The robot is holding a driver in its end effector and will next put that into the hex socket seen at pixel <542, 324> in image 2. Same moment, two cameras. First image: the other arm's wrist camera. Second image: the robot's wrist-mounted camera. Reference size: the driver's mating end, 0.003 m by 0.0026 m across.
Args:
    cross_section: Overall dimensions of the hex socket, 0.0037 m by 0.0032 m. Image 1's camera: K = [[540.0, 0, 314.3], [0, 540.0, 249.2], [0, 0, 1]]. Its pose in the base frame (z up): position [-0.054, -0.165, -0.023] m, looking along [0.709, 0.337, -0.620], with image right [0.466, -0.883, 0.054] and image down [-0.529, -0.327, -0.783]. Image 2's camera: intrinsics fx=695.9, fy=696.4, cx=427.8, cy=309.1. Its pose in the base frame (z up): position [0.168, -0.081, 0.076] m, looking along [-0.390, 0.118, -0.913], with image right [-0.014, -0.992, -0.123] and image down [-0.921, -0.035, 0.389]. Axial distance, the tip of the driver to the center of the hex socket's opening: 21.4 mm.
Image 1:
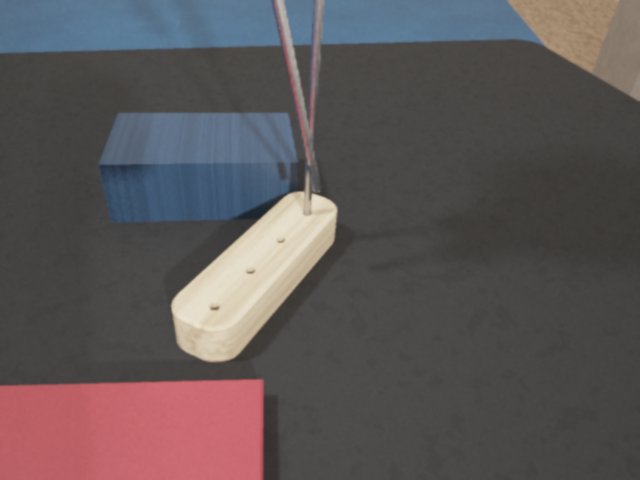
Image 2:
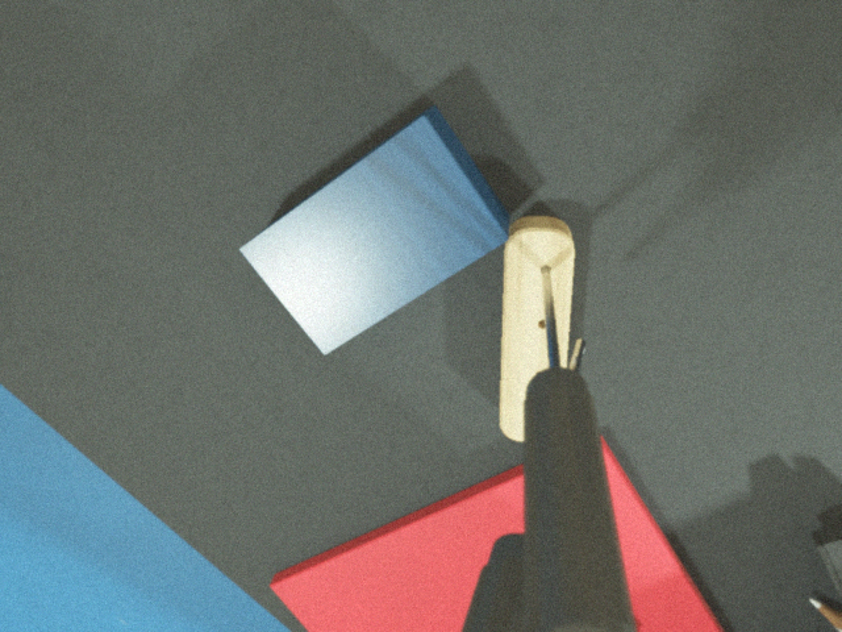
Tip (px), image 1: (317, 190)
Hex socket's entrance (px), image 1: (280, 239)
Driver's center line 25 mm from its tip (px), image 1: (302, 117)
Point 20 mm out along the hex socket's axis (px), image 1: (281, 190)
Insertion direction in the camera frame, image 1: [-0.05, 0.78, 0.62]
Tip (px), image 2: (581, 342)
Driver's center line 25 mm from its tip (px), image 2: (568, 391)
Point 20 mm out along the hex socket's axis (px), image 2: (544, 351)
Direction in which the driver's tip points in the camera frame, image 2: [0.32, -0.48, 0.82]
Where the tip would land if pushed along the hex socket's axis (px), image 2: (576, 314)
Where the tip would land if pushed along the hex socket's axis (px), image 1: (313, 243)
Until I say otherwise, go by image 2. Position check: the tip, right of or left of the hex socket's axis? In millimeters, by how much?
11.1 mm right
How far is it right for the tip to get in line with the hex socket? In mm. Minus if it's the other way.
-11.1
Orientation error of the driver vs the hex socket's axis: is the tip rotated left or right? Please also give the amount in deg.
12 degrees right
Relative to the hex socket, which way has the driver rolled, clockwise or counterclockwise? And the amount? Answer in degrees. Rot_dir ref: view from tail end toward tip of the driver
Hard to tell from this view: probably between 29 degrees clockwise and 8 degrees counterclockwise. I'd look again from closer, or from another side.
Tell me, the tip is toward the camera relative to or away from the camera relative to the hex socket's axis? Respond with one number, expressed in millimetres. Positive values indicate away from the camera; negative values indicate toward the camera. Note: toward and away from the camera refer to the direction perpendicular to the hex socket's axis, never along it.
-2.3
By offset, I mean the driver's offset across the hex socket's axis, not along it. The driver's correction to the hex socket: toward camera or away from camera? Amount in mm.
Away from camera, 2.3 mm.
